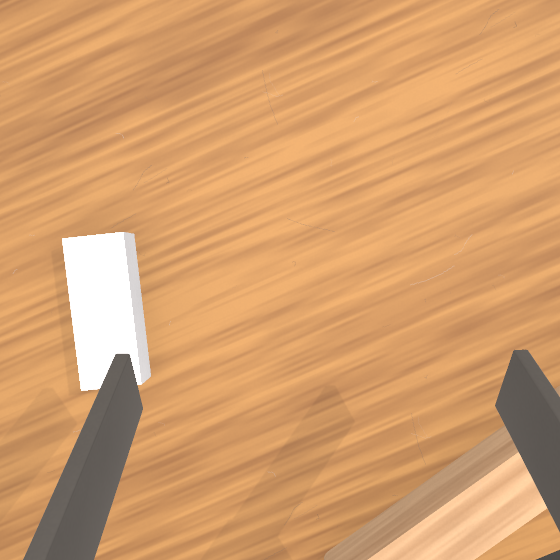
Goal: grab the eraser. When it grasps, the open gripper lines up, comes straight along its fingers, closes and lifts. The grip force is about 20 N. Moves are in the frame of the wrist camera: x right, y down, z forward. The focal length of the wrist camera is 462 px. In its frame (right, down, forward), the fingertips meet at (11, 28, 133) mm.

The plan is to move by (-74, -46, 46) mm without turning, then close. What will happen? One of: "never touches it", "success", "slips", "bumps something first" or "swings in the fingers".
success
